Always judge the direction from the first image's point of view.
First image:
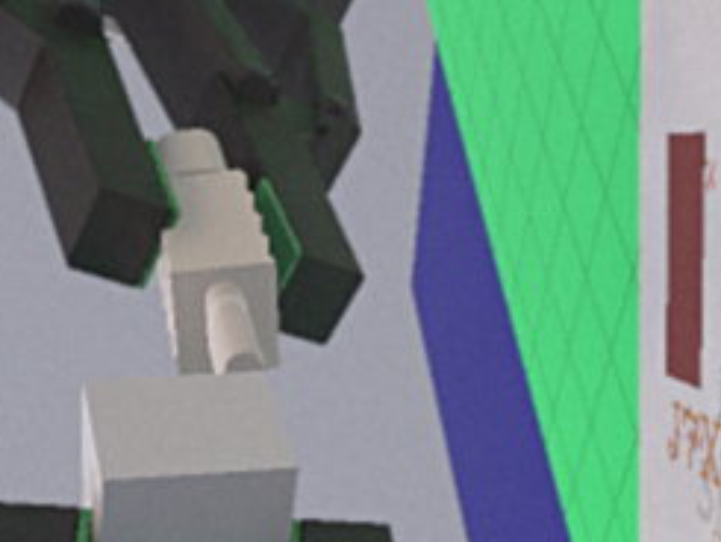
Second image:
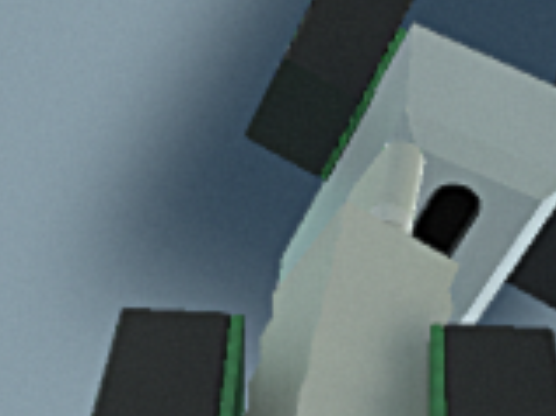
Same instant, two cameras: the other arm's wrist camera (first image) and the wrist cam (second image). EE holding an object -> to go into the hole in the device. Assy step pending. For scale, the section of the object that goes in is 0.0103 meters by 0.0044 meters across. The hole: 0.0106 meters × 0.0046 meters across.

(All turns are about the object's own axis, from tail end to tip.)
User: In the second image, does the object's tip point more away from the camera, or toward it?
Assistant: away

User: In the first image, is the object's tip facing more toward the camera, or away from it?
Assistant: toward

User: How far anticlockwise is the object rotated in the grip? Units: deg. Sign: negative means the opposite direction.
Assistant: 28.3
